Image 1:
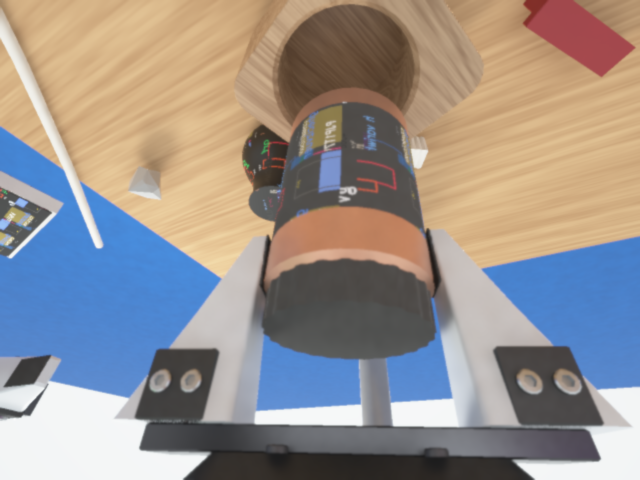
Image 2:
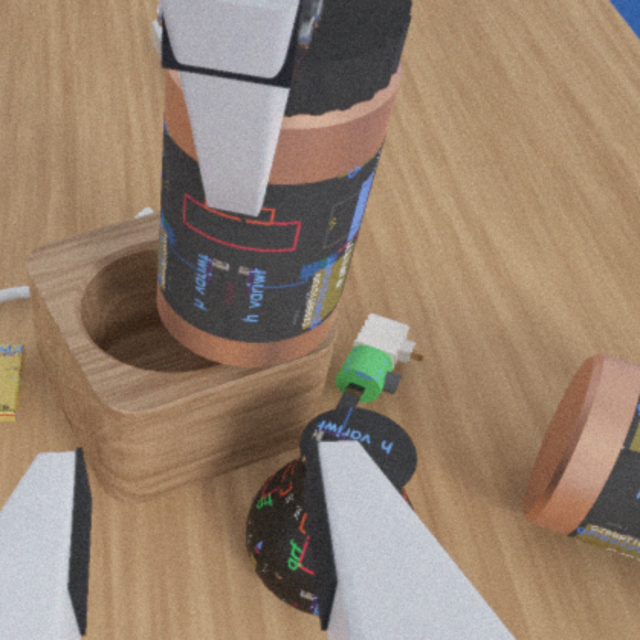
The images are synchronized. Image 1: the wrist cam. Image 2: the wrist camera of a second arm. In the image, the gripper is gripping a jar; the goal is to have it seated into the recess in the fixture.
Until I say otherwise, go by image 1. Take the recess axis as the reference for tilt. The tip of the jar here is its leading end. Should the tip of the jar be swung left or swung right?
It should be swung left.

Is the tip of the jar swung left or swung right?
It's swung right.

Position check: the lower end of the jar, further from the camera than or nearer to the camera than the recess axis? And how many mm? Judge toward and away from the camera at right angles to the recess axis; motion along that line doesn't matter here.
23.9 mm further

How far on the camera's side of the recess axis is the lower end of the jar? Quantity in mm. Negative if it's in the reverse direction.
-23.9

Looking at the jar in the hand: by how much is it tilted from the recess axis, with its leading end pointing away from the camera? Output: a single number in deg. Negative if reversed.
-1

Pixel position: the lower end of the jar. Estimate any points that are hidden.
(348, 141)

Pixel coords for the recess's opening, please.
(345, 86)

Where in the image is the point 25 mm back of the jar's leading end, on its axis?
(347, 177)

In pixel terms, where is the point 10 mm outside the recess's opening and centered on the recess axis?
(345, 99)

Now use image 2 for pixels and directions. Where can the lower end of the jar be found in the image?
(245, 304)

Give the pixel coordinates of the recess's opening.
(170, 301)

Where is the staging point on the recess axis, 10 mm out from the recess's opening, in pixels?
(171, 277)

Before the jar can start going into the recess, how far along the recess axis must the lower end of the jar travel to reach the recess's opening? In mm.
5.1 mm

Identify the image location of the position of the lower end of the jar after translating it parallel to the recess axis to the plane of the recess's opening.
(243, 316)

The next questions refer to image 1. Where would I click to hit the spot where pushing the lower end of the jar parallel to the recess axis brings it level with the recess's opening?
(347, 134)

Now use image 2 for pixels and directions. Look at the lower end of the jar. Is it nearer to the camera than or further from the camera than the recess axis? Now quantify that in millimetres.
4.6 mm nearer

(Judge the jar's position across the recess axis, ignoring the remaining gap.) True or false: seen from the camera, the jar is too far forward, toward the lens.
True
